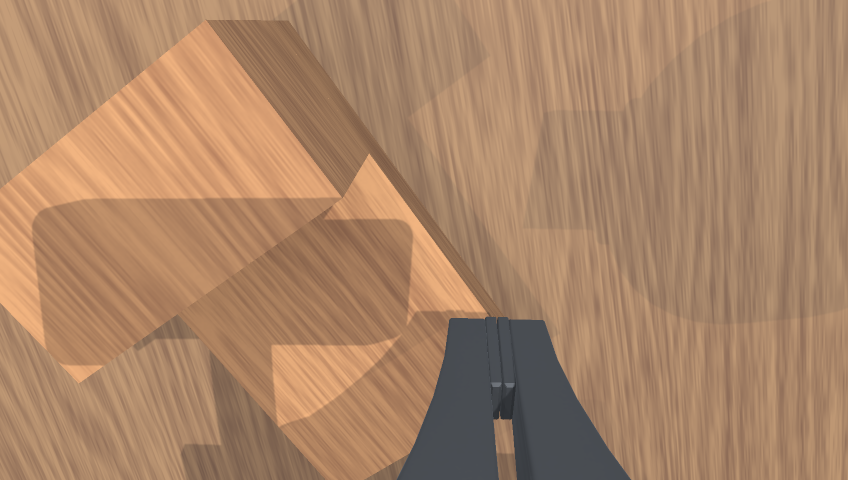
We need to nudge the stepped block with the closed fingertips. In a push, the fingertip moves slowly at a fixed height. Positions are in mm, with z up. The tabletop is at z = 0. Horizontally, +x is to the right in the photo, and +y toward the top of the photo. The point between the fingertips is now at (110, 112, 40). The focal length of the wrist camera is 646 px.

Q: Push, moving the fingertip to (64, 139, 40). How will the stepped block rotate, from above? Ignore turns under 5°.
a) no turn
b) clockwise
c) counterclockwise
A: c

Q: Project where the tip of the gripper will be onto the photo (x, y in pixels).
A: (231, 191)

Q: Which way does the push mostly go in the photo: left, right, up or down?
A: left

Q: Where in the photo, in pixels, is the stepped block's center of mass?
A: (262, 242)

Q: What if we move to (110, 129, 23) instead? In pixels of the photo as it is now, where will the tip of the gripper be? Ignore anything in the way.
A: (492, 221)

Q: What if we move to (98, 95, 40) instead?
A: (430, 414)

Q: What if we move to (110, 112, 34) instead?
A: (493, 319)

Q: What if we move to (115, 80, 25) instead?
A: (508, 435)
